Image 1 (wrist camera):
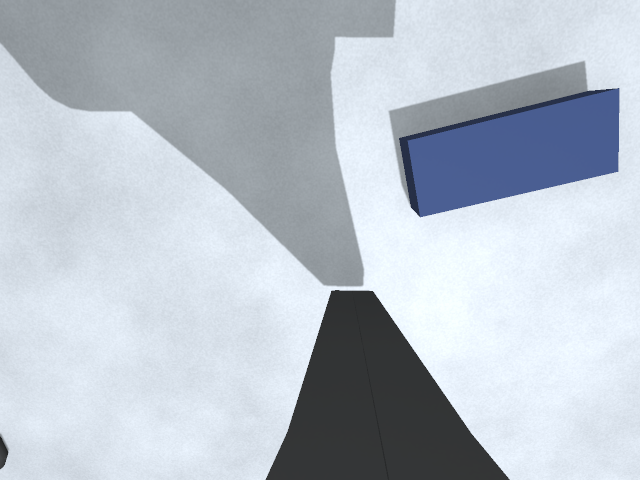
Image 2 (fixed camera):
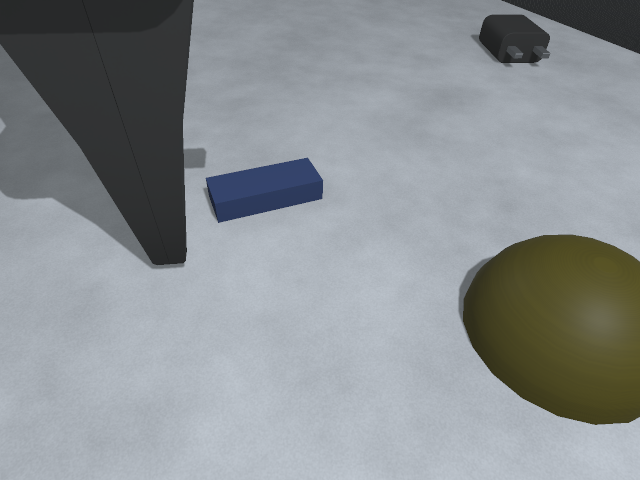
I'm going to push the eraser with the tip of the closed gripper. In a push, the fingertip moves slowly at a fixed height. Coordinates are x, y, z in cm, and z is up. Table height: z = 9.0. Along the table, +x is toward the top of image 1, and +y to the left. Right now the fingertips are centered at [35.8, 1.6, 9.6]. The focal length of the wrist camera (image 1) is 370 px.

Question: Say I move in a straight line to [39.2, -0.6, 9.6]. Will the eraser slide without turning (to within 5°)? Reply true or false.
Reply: false

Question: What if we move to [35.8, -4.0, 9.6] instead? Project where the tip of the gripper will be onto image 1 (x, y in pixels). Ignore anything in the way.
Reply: [524, 297]
